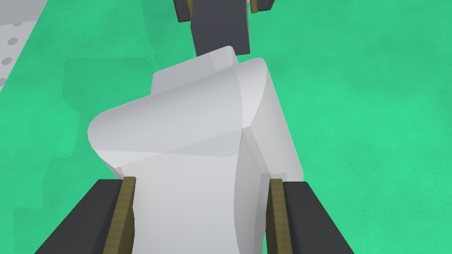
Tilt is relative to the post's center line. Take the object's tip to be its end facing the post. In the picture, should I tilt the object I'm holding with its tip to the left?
No

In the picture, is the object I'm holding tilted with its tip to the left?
Yes

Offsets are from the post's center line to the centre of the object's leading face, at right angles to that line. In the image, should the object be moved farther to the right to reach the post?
Yes

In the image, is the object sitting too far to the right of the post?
No

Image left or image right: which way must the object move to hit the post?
Image right

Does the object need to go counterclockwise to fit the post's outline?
No

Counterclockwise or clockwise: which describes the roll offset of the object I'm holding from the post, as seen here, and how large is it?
Counterclockwise, 12.6°.

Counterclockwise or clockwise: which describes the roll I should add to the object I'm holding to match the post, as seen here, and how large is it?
Clockwise, 12.6°.

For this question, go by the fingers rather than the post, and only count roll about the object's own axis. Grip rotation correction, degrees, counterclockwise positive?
-21.4°

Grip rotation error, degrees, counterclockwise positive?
+21.4°

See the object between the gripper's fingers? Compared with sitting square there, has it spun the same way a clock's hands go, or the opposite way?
It has spun the opposite way to a clock's hands, by 21.4°.

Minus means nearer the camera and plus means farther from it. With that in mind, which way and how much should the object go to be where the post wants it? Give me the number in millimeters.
+0.7 mm

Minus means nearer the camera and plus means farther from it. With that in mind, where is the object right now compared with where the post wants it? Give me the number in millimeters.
-0.7 mm
